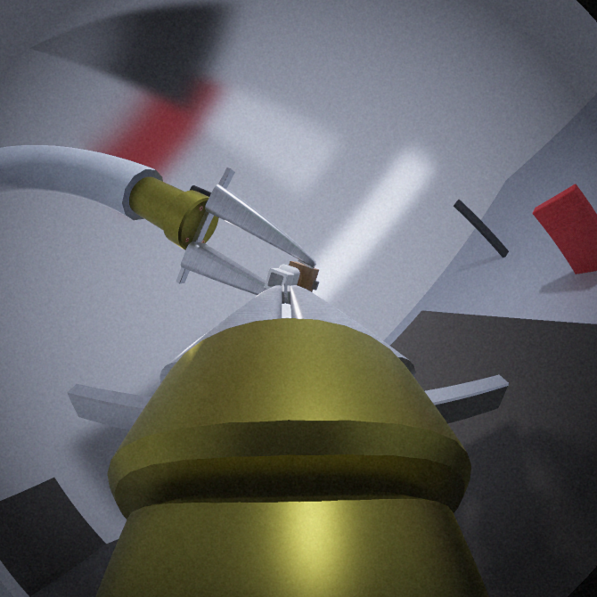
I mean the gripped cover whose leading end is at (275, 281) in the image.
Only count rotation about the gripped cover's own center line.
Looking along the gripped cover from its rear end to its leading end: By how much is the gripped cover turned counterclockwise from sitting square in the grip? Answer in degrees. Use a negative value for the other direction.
-10.5
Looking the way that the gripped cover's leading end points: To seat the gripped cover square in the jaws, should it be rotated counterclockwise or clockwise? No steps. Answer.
counterclockwise
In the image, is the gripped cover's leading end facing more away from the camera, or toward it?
toward
